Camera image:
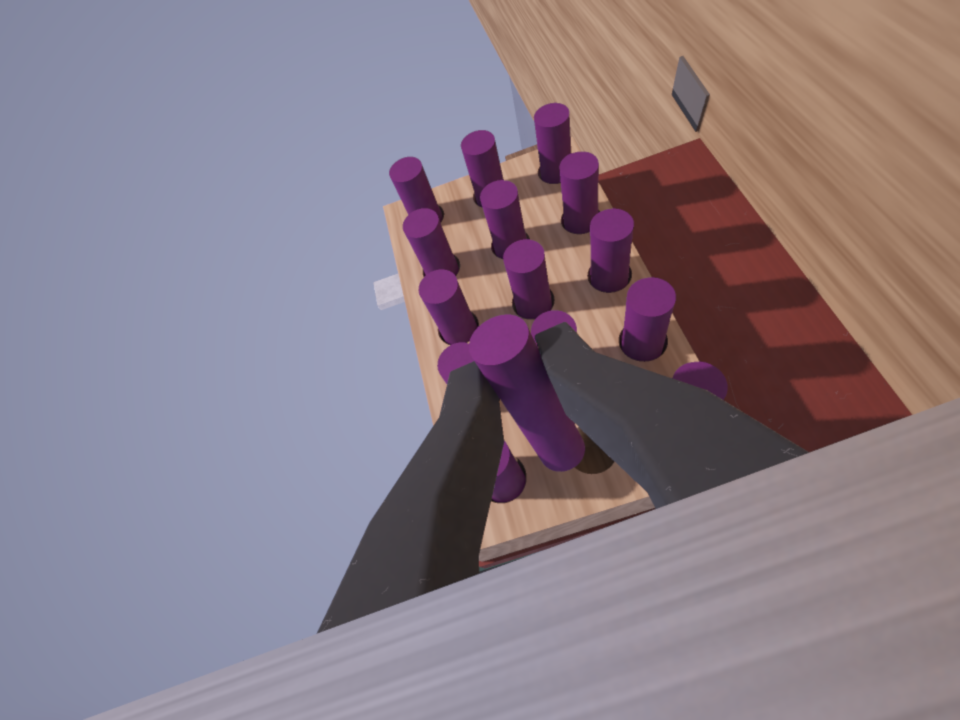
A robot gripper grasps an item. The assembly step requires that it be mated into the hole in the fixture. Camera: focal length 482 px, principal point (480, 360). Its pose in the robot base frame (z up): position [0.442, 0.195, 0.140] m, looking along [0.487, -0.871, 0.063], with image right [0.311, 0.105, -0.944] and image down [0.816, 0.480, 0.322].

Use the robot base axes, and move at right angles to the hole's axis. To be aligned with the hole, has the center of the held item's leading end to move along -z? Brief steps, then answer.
Move right ≈ 10.1 mm, along [0.13, 0.20, -0.97]
Move to the far side ≈ 3.8 mm, along [-0.51, -0.82, -0.24]
z: 10.1 × -0.97 + 3.8 × -0.24 = -10.7 mm
Answer: Yes

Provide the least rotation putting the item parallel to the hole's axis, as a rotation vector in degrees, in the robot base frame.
[-4, -6, -14]

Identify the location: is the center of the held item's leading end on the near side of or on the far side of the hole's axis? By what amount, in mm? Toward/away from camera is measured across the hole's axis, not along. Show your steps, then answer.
Tip at (561, 449), hole at (591, 448)
Gap along the axis ≈ 14.9 mm
Pushed straight in, it lands at (564, 461)
Its miss has a component of 10.5 px to the near side
Scale that way ≈ 2.72 px/mm
Offset = 10.5 / 2.72 = 3.9 mm
Answer: Near side, 3.9 mm

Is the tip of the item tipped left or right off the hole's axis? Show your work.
Tip at (561, 449)
50 mm back along its center line: (513, 365)
If it were straight, that would be at (549, 393)
The difference has a component of 34.8 px left
At about 3.95 px/mm, that's 34.8 / 3.95 = 8.8 mm
Its back end leans asin(8.8 / 50) = 10° that way, so its tip points right
Answer: Right

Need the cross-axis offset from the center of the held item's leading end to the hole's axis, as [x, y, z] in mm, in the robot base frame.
[-0.7, -1.2, -10.7]

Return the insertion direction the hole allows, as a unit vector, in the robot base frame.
[0.85, -0.53, 0.00]

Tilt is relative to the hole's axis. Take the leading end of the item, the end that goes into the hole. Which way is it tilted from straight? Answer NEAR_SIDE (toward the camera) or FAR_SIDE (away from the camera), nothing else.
NEAR_SIDE

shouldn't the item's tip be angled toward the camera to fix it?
no

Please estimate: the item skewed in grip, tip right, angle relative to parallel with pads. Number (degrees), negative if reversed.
1
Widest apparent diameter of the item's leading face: 46 px
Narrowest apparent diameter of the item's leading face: 41 px
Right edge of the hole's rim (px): (617, 446)
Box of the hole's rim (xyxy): [565, 424, 617, 474]
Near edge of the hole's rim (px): (594, 474)
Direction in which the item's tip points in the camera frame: [0.38, 0.58, 0.72]
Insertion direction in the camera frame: [0.21, 0.44, 0.87]
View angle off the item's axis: 30°
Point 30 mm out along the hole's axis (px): (590, 421)
